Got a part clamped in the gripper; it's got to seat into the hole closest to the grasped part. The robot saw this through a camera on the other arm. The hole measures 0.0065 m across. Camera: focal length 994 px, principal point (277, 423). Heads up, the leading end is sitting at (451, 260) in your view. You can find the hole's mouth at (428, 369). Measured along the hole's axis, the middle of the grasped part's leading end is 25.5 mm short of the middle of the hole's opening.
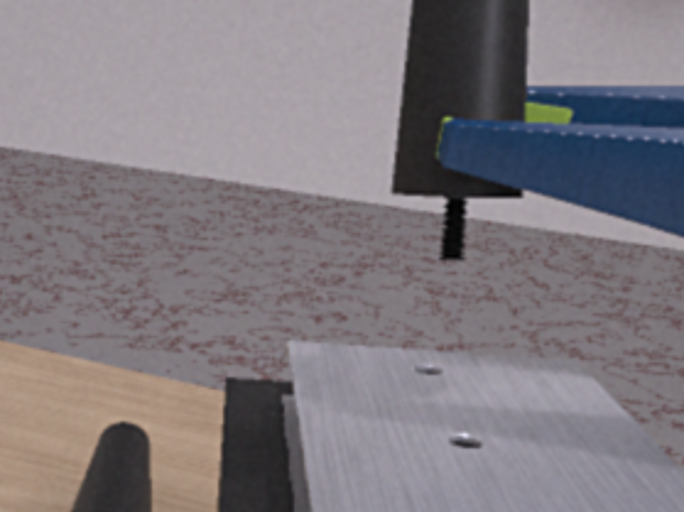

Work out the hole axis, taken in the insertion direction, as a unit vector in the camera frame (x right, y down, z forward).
[-0.08, 0.92, 0.38]
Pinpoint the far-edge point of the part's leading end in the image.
(452, 258)
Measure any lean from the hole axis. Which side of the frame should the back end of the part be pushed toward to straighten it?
Right
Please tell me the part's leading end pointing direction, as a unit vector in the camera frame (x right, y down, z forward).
[-0.03, 0.96, 0.26]
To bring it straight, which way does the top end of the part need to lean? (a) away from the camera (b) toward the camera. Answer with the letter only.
b
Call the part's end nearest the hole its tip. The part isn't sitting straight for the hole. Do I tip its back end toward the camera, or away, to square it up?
Toward
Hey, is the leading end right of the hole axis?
Yes
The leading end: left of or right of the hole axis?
Right
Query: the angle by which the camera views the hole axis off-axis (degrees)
72
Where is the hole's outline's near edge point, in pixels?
(427, 373)
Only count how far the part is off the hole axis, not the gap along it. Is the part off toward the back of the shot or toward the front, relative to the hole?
Toward the back
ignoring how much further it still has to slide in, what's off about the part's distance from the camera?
it's too far
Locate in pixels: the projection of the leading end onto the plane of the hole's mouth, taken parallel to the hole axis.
(435, 365)
